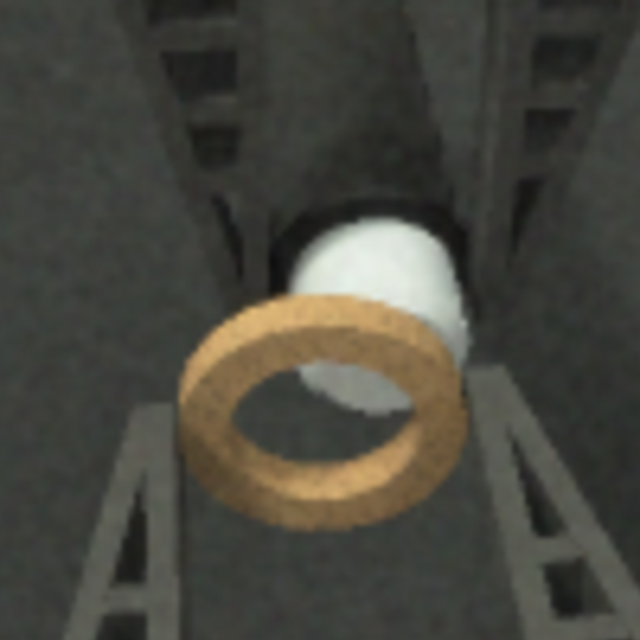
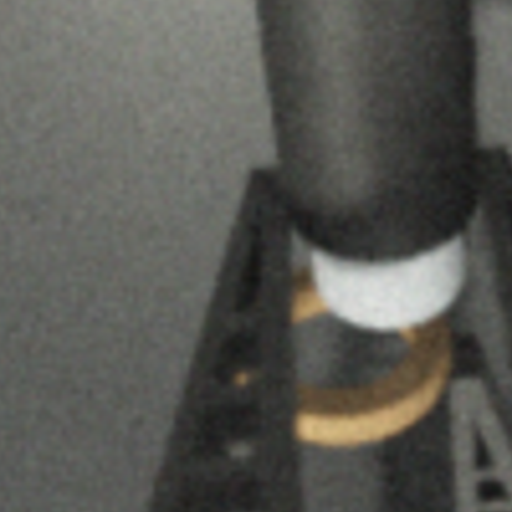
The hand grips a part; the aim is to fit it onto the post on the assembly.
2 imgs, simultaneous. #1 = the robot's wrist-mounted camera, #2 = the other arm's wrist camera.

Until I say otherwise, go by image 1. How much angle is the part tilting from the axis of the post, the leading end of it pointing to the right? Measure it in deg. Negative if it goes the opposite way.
2
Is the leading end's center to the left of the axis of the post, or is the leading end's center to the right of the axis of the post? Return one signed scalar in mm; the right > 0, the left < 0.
-7.2
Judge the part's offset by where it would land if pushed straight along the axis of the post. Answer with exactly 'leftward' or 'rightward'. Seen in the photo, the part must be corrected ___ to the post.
rightward
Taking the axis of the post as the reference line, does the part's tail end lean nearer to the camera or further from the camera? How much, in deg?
1 degree nearer
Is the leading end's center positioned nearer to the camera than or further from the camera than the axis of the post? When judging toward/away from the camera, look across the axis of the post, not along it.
nearer
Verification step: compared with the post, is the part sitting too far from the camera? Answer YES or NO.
NO
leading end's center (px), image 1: x=321, y=399
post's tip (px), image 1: x=385, y=362
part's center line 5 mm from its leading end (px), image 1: x=323, y=433
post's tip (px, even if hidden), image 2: x=390, y=283
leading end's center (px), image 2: x=339, y=335
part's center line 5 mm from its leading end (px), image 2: x=341, y=359
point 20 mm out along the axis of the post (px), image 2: x=400, y=379
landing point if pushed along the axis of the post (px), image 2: x=334, y=298
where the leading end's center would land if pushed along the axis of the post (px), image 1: x=315, y=353
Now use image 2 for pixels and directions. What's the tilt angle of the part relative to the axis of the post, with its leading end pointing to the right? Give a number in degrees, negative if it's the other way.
2
